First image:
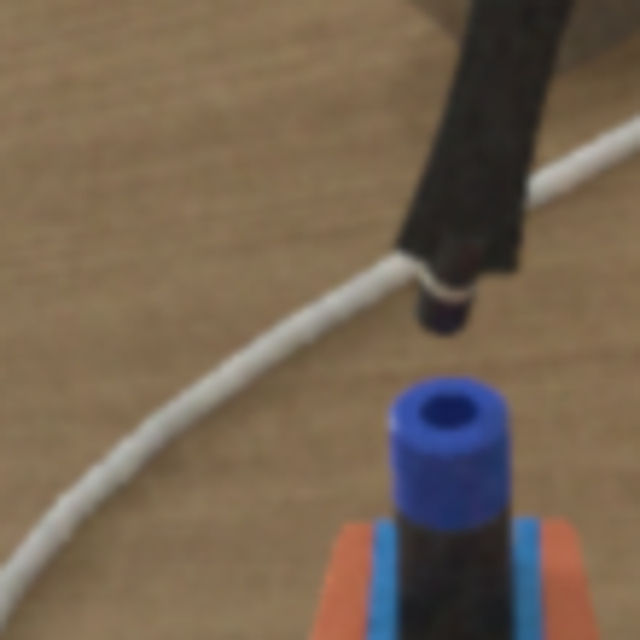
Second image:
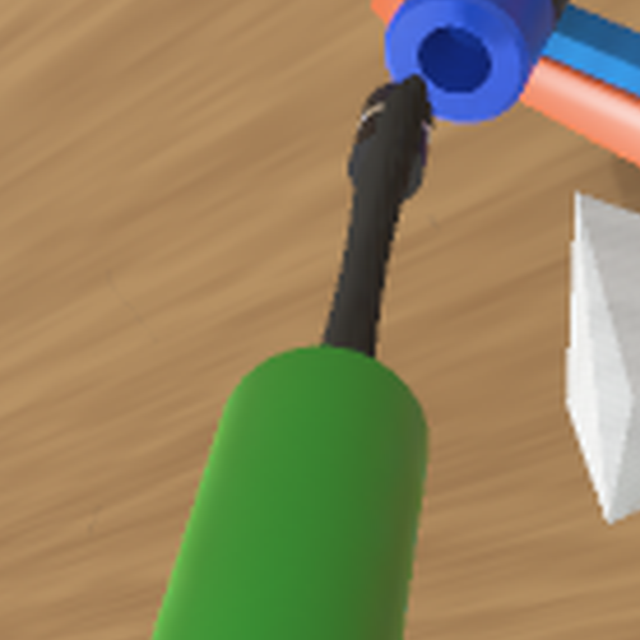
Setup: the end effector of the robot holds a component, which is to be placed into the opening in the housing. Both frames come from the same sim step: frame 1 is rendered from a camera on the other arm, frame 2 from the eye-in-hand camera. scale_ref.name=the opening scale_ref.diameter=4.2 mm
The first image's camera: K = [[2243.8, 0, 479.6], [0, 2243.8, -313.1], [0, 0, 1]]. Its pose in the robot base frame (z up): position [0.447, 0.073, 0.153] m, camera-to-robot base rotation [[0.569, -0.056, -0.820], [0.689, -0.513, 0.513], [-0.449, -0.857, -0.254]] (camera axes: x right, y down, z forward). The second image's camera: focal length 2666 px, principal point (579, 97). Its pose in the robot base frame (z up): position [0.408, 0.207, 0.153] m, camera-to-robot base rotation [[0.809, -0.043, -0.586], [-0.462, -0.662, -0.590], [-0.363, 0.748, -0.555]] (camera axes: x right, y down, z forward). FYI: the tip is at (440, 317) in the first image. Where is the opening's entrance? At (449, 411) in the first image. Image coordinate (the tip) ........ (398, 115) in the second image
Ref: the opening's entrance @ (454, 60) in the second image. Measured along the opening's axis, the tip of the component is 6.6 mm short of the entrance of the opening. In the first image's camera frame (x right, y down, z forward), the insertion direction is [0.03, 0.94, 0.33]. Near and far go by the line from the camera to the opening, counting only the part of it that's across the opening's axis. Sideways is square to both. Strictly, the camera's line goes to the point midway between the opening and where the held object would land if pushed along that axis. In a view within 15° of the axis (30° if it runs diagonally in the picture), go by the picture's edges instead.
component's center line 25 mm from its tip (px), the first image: (516, 23)
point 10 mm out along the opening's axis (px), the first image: (444, 286)
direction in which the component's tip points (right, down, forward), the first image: [-0.20, 0.87, 0.45]
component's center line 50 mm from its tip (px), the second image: (293, 580)
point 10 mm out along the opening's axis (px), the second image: (404, 147)
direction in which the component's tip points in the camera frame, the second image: [0.01, -0.32, 0.95]
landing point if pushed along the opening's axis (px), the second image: (431, 58)
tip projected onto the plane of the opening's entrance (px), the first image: (443, 400)
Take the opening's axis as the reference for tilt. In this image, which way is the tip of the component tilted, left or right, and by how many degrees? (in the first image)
Left, 13 degrees
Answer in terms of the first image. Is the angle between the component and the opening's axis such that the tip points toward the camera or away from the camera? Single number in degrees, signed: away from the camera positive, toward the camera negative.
+9
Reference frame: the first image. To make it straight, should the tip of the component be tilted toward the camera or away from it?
The tip should be tilted 9° toward the camera.
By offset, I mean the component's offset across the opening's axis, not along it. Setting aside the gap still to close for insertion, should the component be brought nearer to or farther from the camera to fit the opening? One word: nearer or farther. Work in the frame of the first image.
nearer
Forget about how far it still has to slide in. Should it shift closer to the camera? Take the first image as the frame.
Yes
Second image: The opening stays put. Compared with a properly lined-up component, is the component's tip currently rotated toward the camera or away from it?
The tip is rotated 14° away from the camera.
